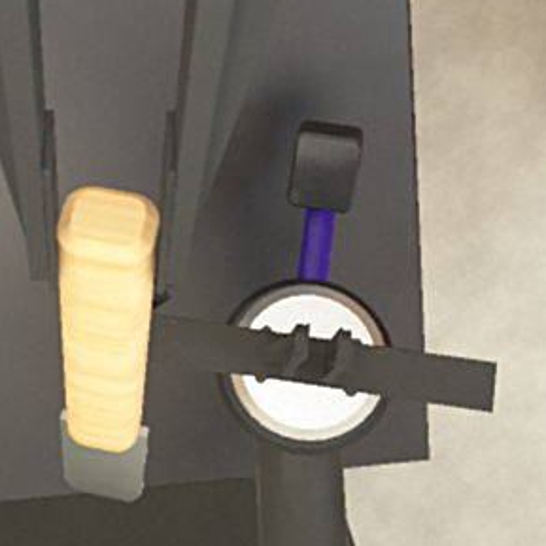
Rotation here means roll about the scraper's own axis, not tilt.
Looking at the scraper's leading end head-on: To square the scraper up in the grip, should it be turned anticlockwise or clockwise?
clockwise
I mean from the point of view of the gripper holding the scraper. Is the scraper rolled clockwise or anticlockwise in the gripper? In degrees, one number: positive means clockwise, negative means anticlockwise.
11
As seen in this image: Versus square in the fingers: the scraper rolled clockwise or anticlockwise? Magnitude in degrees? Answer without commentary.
11 degrees clockwise
